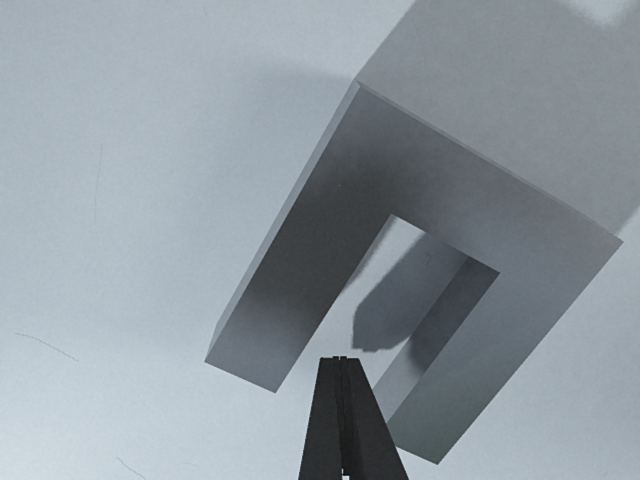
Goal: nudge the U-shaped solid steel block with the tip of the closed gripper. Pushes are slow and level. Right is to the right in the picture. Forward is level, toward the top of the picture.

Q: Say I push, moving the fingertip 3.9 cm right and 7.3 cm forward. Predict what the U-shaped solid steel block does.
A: It slides along with almost no turn.
